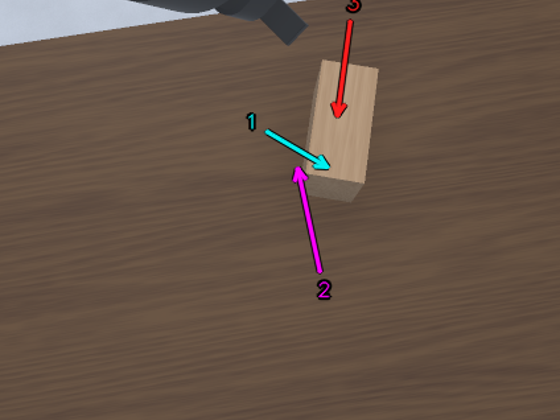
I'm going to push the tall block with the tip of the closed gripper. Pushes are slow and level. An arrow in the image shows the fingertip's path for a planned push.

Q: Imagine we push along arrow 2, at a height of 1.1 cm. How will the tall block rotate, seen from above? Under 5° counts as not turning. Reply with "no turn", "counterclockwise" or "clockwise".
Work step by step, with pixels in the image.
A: The push goes from [319, 271] to [297, 169].
In the image, it goes mostly up.
The center of mass is at [337, 133]. Projected to the push's height, it's at [333, 141].
The push's line passes left of the center of mass.
Pushing up, left of the center of mass, turns it clockwise.
Answer: clockwise
